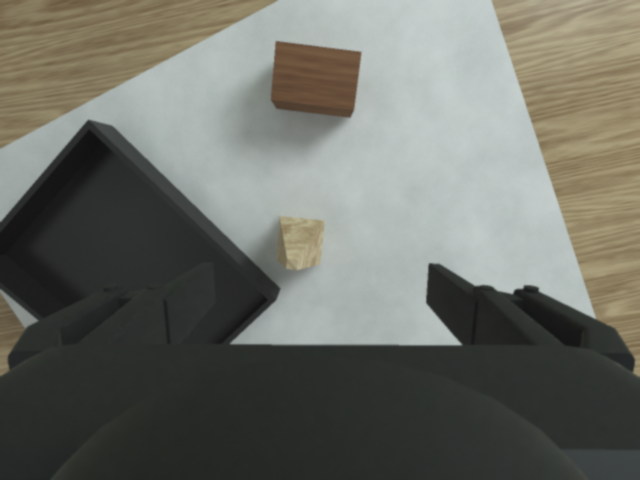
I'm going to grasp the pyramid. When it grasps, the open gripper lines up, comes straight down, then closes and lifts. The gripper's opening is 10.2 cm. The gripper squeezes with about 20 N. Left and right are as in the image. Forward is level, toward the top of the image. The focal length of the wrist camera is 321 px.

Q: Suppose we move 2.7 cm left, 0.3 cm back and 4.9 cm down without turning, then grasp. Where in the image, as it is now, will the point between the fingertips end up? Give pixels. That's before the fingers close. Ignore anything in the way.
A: [278, 262]

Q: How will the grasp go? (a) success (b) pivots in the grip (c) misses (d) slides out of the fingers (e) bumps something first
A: a

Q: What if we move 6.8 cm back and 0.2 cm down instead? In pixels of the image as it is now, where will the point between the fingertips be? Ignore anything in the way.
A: [320, 405]

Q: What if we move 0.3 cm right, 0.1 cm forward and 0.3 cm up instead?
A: [327, 283]

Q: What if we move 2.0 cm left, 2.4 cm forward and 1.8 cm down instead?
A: [282, 228]

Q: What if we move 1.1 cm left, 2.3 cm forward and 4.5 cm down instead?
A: [302, 223]

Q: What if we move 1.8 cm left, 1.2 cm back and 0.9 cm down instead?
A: [286, 300]

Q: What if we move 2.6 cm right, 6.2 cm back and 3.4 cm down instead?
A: [362, 362]

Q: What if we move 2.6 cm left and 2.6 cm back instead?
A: [268, 333]
